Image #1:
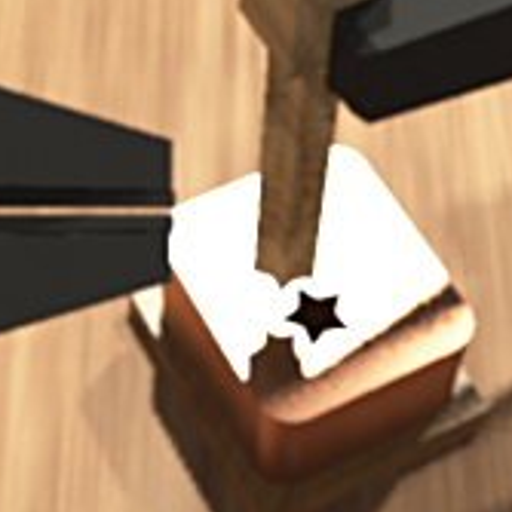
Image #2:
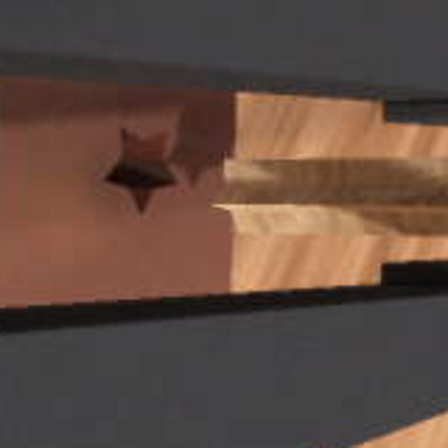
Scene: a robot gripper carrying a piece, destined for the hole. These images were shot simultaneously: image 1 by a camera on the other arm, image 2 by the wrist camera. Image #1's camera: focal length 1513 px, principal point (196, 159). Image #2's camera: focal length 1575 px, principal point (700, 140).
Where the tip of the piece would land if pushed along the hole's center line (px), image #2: (171, 192)
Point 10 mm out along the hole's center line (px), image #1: (320, 284)
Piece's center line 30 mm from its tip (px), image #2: (406, 193)
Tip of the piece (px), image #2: (240, 193)
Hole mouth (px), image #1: (316, 315)
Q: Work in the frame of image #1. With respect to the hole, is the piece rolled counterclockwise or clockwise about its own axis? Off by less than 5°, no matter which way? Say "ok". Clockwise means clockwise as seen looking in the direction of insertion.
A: ok
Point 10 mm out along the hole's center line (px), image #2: (192, 166)
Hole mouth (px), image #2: (142, 167)
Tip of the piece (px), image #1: (284, 267)
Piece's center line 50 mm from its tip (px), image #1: (304, 70)
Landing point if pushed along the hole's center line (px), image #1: (279, 311)
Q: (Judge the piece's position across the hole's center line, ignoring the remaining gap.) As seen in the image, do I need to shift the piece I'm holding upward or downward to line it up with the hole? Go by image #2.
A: upward
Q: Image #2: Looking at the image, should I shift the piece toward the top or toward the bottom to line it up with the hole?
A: Shift it toward the top of the image.
